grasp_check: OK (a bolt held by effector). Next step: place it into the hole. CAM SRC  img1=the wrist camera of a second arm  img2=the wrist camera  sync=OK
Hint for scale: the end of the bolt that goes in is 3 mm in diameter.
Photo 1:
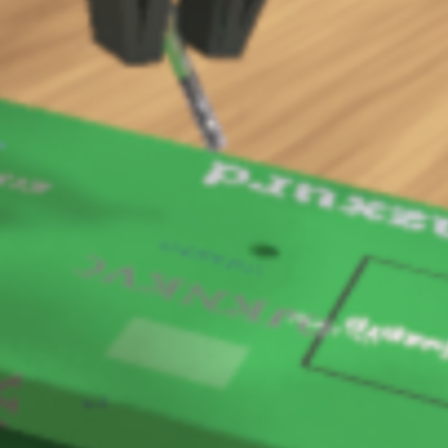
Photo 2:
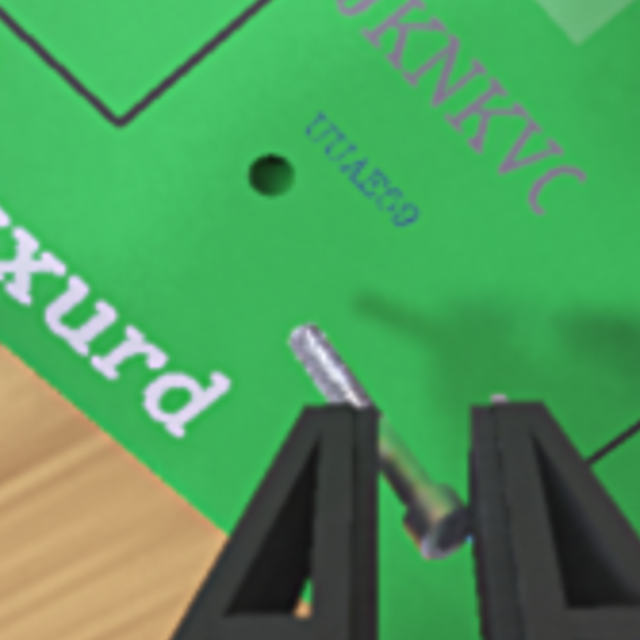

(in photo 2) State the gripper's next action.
Swing the bolt's back end 30.2° left and 4.1° toward the camera, pivoting on its tip. Shift the bolt 5 mm left and 9 mm toward the camera. Then push it straight in.

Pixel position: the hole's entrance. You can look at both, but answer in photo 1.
(263,251)

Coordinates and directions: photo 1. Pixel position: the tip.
(216,146)

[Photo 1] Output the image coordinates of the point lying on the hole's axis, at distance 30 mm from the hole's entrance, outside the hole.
(295,41)

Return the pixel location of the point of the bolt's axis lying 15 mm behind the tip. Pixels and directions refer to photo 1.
(177,55)

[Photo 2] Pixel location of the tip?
(304,336)

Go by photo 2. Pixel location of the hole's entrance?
(271,175)

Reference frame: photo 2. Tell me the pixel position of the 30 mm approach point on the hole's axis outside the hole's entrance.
(239,377)

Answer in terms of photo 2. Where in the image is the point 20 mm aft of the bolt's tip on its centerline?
(423,500)

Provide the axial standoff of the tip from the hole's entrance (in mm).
11 mm

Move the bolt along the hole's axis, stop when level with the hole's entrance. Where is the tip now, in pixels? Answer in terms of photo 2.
(310,265)

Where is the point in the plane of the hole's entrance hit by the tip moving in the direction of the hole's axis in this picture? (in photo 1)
(205,224)

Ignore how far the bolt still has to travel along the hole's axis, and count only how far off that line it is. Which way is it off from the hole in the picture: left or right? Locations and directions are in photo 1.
Left

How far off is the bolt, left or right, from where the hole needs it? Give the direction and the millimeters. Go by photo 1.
8 mm left
